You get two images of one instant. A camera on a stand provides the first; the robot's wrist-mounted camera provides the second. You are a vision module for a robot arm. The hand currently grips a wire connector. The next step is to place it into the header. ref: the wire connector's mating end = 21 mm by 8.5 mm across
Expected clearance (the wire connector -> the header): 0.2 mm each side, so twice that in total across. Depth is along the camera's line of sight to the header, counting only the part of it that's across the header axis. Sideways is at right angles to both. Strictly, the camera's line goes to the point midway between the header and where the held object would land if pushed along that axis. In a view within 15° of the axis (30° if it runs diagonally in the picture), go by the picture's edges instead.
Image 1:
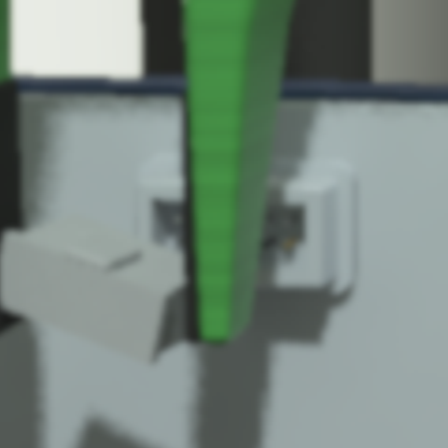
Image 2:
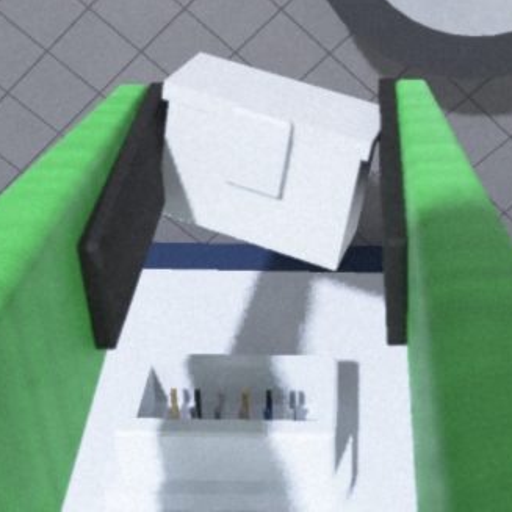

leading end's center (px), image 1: (141, 271)
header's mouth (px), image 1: (228, 234)
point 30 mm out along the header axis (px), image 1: (158, 276)
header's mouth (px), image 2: (230, 391)
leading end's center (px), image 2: (257, 222)
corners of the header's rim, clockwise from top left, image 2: (151, 363), (319, 366), (316, 421), (135, 418)
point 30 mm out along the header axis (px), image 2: (219, 185)
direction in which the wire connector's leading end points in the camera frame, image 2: [-0.19, 0.90, 0.39]
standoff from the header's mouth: 24.7 mm
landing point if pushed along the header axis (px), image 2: (263, 388)
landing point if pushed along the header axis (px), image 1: (199, 238)
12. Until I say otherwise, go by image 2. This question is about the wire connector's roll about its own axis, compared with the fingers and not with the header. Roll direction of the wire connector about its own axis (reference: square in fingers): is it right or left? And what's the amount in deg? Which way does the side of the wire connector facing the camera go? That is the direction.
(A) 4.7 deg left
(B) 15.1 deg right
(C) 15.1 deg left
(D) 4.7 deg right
C
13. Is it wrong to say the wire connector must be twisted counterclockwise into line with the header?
No
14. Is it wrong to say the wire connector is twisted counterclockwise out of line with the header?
Yes
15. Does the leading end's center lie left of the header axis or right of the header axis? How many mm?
4.0 mm right
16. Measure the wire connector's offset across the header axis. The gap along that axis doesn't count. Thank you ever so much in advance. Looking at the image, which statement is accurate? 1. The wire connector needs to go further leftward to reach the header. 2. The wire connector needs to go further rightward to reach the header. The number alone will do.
1
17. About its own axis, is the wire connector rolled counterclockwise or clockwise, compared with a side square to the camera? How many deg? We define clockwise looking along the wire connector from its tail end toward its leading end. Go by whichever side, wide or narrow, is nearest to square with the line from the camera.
15.2 deg clockwise
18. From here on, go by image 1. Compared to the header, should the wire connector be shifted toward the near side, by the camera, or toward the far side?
Toward the near side, 3.7 mm.
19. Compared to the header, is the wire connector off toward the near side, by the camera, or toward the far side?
Toward the far side, 3.7 mm.
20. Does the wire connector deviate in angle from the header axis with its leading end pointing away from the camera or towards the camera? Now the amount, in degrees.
9.5 deg towards
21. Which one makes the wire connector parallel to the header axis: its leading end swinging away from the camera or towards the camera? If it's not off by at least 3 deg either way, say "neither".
away
